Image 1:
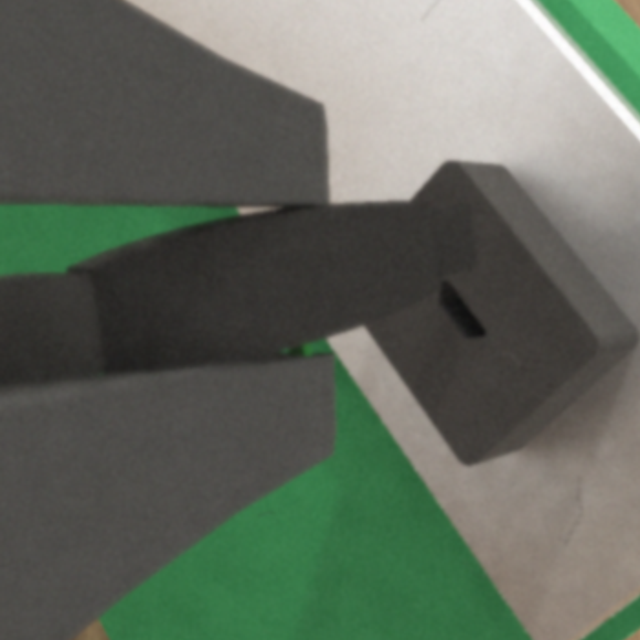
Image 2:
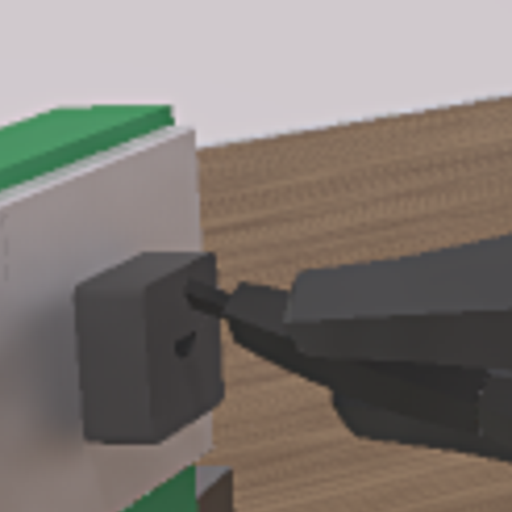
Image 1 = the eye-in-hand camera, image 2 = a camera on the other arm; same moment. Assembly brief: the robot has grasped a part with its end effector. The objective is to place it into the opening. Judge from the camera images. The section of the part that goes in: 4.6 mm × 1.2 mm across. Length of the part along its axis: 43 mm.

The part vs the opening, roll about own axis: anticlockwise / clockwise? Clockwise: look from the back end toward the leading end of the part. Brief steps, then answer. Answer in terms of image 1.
Across its leading end, its midline runs from (464, 202) to (472, 266)
Matched to the opening, that would run from (451, 210) to (486, 258)
So it's rolled about 40° clockwise
=> Clockwise
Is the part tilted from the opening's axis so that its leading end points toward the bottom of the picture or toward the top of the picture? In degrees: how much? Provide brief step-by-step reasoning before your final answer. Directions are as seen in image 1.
Leading end at (468, 234)
30 mm back along its center line: (62, 325)
If it were straight, that would be at (145, 238)
The difference has a component of 80.1 px toward the bottom of the picture
At about 19.68 px/mm, that's 80.1 / 19.68 = 4.1 mm
Its back end leans asin(4.1 / 30) = 8° that way, so its leading end points toward the top of the picture
=> Up, 8°
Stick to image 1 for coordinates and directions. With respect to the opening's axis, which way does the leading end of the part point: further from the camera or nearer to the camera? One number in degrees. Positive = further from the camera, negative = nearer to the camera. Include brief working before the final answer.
Leading end at (468, 234)
30 mm back along its center line: (62, 325)
If it were straight, that would be at (145, 238)
The difference has a component of 110.5 px further from the camera
At about 13.26 px/mm, that's 110.5 / 13.26 = 8.3 mm
Its back end leans asin(8.3 / 30) = 16° that way, so its leading end points nearer to the camera
=> -16
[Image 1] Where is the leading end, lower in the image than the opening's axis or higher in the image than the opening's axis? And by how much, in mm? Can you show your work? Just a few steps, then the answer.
Leading end at (468, 234), opening at (458, 312)
Gap along the axis ≈ 2.0 mm
Pushed straight in, it lands at (483, 234)
Its miss has a component of 76.9 px toward the top of the picture
Scale that way ≈ 14.15 px/mm
Offset = 76.9 / 14.15 = 5.4 mm
=> Higher, 5.4 mm
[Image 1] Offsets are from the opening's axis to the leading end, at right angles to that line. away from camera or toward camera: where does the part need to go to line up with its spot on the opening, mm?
away from camera, 2.4 mm
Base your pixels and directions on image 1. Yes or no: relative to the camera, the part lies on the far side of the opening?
No
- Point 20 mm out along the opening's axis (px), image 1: (276, 333)
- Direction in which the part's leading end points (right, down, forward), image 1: [0.78, -0.18, 0.60]
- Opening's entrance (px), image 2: (185, 346)
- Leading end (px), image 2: (190, 295)
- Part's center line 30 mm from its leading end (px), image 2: (500, 408)
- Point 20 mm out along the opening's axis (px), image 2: (397, 350)
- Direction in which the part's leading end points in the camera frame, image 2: [-0.86, -0.37, 0.36]
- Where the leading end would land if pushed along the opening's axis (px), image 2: (169, 294)
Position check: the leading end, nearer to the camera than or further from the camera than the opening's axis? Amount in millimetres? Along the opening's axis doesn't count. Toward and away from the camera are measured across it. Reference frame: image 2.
Nearer, 3.8 mm
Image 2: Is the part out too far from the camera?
No
